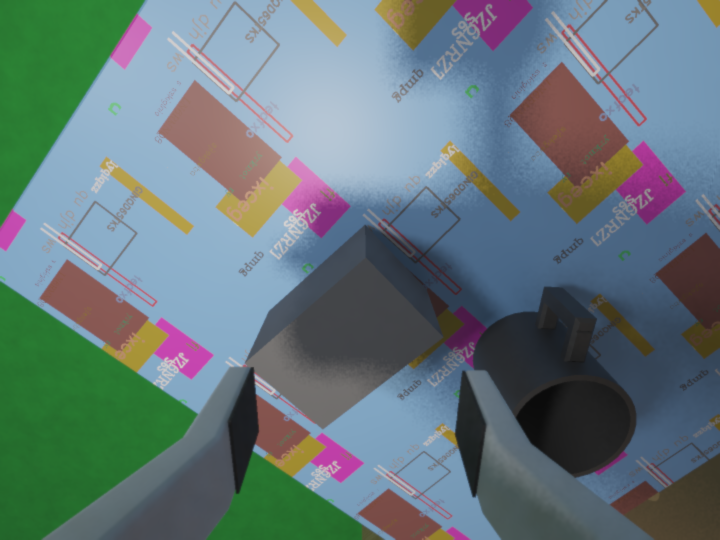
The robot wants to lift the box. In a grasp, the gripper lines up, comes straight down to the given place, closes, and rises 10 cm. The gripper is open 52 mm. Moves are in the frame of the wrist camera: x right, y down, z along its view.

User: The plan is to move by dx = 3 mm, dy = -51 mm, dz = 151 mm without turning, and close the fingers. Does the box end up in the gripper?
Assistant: No

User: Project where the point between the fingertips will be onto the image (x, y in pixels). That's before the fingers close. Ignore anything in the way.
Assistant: (364, 241)
